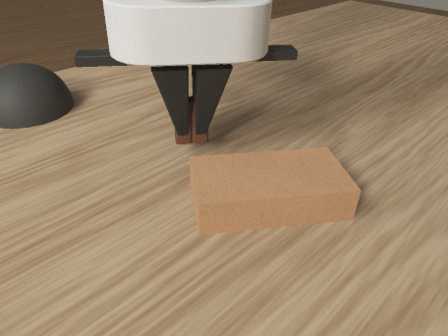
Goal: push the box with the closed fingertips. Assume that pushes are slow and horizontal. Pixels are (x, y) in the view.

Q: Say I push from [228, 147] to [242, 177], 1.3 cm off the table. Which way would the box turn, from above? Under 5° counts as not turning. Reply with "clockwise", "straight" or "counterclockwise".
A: counterclockwise
